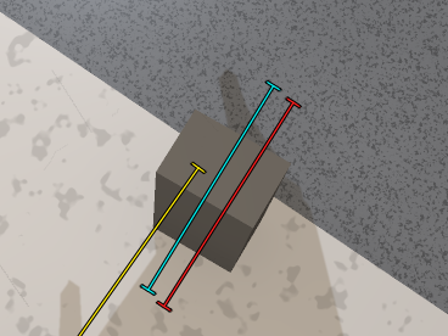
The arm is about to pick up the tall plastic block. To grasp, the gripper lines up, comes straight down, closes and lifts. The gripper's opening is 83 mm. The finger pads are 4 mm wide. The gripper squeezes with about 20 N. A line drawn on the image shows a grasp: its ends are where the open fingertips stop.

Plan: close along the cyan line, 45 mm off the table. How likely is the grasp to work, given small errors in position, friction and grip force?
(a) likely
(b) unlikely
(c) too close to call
a
